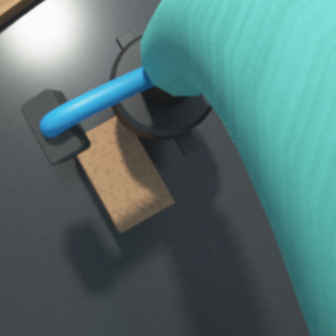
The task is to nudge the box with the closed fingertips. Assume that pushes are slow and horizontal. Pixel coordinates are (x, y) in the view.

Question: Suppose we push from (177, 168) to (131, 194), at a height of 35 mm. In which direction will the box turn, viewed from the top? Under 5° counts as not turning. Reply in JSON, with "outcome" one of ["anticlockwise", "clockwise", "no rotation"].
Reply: {"outcome": "clockwise"}
